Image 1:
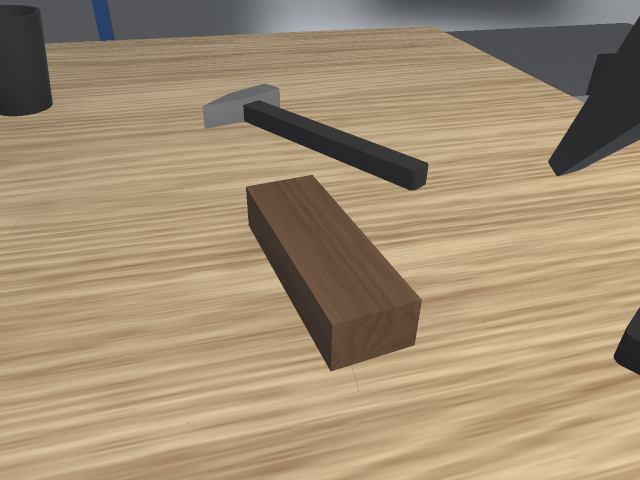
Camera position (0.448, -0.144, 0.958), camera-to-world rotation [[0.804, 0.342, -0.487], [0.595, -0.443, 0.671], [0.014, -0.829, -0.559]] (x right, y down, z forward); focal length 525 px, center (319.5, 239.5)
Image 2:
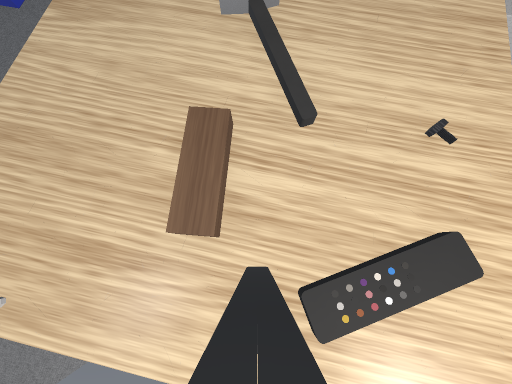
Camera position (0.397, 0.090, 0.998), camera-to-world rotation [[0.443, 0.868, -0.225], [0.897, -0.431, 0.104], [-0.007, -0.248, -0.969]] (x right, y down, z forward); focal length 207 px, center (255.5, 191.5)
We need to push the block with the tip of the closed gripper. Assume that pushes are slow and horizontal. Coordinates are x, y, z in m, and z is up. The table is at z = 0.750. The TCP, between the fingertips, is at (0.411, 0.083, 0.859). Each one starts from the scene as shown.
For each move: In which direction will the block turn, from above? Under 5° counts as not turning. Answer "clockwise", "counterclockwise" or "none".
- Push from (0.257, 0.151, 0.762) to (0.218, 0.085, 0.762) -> counterclockwise
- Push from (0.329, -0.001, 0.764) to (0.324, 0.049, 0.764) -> counterclockwise
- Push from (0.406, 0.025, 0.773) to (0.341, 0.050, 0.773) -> none
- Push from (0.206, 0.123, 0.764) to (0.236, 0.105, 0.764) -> none
